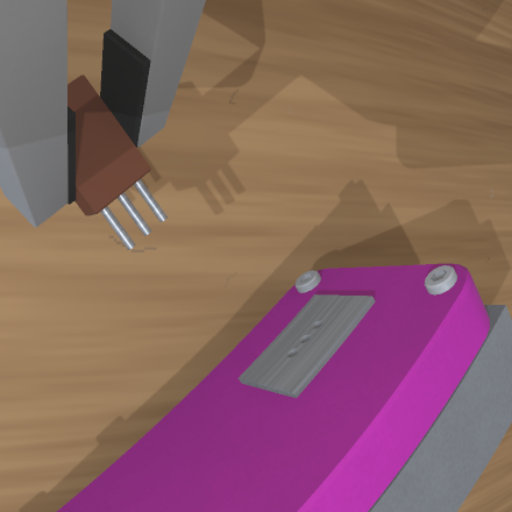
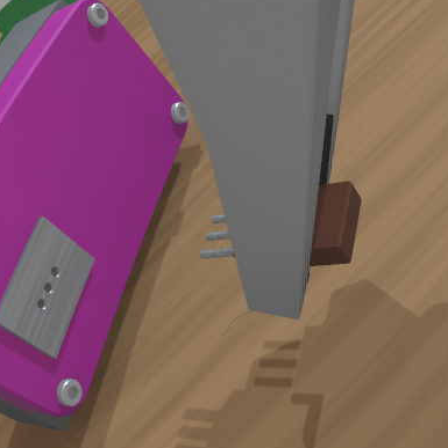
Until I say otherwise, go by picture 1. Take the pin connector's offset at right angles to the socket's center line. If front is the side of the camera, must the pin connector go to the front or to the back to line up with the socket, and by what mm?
To the back, 1.0 mm.
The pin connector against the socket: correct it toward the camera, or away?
away
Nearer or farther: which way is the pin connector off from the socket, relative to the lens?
Nearer
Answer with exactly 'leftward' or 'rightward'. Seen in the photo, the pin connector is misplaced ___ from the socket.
leftward
